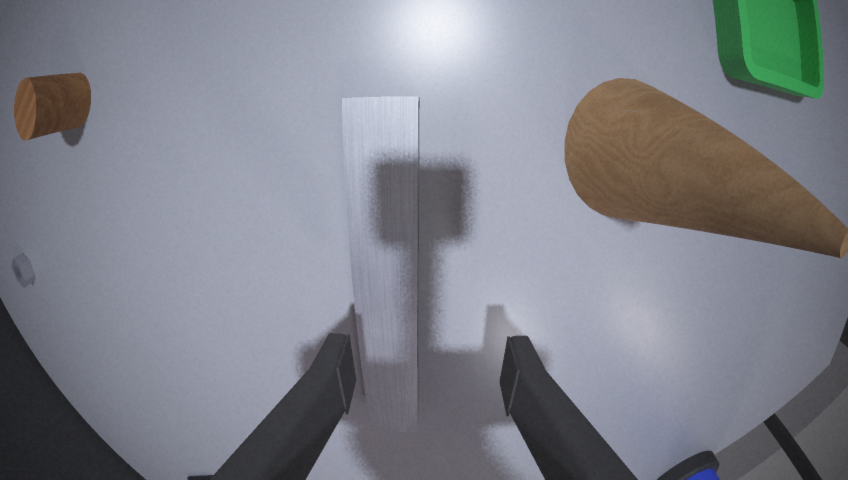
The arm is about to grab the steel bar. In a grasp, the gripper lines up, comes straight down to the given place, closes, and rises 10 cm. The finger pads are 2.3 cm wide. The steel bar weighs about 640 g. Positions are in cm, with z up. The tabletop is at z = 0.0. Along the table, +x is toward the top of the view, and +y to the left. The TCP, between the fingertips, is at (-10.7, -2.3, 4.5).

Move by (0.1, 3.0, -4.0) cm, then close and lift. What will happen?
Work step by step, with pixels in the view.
Open fingertips: (308, 297) and (423, 300)
Their height above the table: 0.5 cm
Way in: clear.
The fingers overlap it by 1.2 cm from their tips.
Width at the pads: 2.6 cm
Once gripped, the pads press on it head-on.
Weight: about 640 g
Center of mass: (387, 299), 0.3 cm horizontally from the middle of where it's gripped
The pads can hold that.
Answer: It's held firmly, and lifts cleanly.

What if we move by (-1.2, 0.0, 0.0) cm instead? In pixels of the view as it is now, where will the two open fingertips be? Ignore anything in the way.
(356, 381) and (498, 382)

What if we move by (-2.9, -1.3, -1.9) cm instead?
(395, 378) and (515, 377)

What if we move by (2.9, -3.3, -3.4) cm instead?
(442, 250) and (570, 251)

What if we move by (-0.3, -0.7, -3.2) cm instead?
(382, 316) and (505, 317)

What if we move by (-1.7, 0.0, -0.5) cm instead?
(360, 381) and (496, 382)

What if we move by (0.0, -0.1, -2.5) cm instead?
(367, 319) and (496, 320)

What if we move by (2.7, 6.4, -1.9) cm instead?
(214, 265) and (333, 270)
